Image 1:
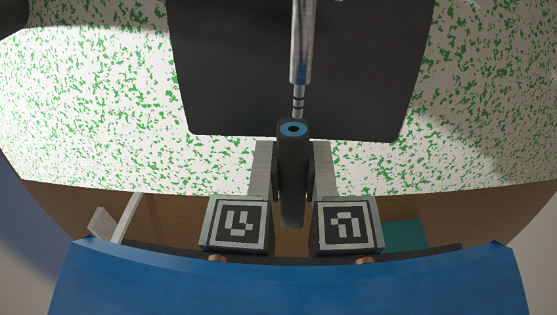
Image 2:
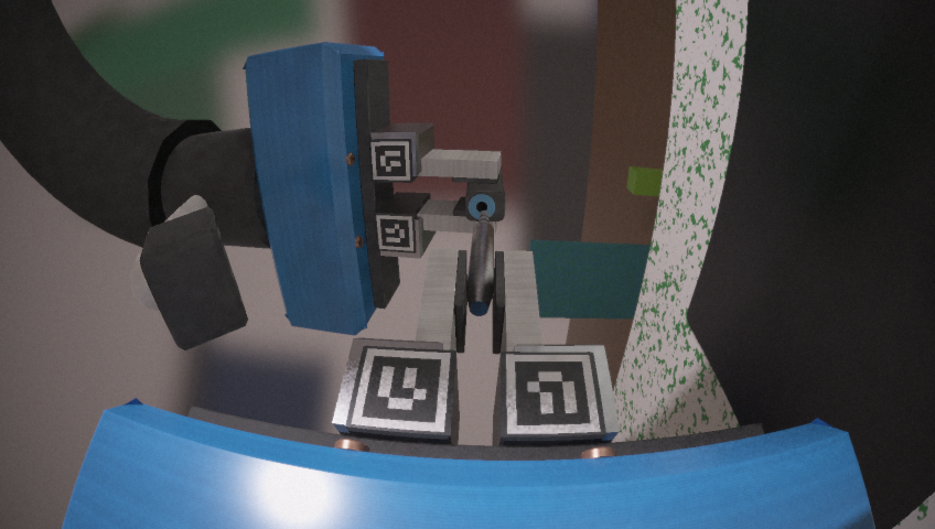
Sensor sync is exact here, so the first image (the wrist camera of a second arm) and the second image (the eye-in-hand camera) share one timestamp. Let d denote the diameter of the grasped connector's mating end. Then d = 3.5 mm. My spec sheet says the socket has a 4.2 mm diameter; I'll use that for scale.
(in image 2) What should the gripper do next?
Tilt the grasped connector's back end 3.0° toward the camera, pivoting on its tip. Move the grasped connector 1.0 mm left and 1.3 mm toward the camera. Then push it straight in.
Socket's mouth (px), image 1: (293, 128)
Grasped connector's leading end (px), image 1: (297, 117)
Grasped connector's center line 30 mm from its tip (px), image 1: (302, 33)
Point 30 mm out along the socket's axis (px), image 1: (293, 46)
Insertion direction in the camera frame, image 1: [0.03, 0.77, 0.64]
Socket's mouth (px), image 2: (481, 207)
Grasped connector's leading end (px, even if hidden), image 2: (484, 214)
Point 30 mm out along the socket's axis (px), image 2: (480, 240)
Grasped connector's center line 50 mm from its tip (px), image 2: (479, 295)
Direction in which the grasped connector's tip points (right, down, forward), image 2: [0.06, -0.51, 0.86]
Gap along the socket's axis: 4.2 mm
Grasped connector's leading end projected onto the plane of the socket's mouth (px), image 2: (484, 210)
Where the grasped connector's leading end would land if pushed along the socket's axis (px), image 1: (297, 127)
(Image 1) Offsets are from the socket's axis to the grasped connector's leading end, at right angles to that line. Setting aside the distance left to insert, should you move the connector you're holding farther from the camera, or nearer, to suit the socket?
Nearer
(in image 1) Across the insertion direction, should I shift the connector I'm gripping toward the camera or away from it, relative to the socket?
I should shift it toward the camera.
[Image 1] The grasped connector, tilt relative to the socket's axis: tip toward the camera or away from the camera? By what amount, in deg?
Away, 1.1°
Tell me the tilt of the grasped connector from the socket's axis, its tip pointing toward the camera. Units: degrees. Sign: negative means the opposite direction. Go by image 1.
-1.1
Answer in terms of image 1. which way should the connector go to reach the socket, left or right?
left
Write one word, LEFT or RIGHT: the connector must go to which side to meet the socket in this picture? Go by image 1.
LEFT
